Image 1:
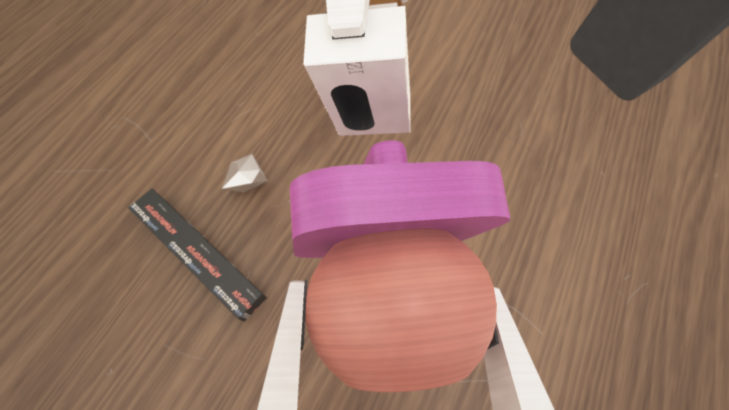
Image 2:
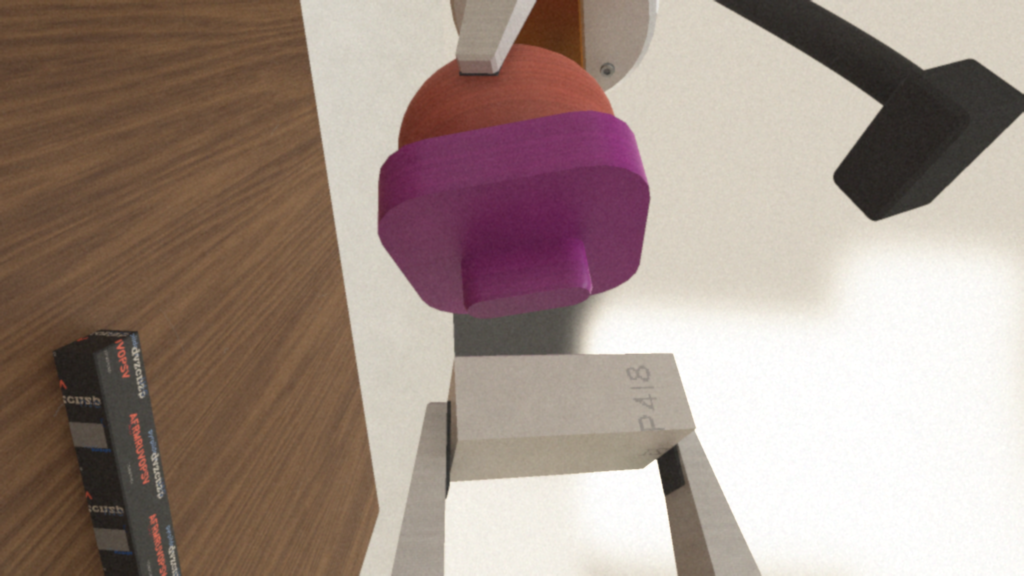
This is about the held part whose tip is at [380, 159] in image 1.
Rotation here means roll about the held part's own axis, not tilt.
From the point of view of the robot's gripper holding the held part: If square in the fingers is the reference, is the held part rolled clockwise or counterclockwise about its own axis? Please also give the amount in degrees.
0 degrees

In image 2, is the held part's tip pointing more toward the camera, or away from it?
toward
